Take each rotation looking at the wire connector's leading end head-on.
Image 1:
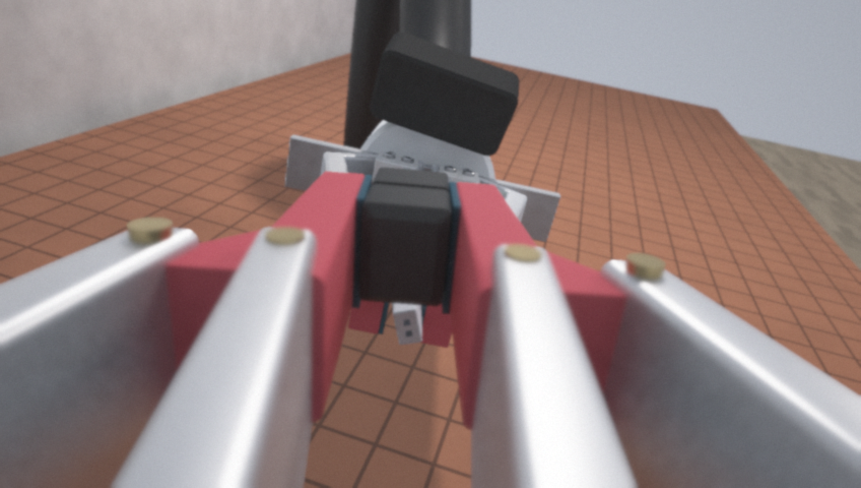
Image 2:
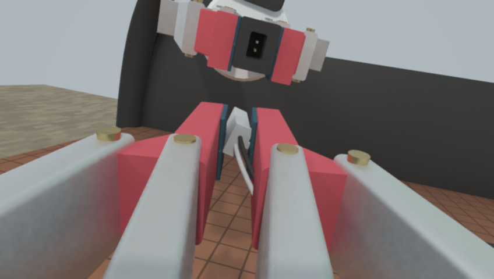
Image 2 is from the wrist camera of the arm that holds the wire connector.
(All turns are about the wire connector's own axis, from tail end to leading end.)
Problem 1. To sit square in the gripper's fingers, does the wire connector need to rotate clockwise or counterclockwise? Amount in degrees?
21 degrees clockwise
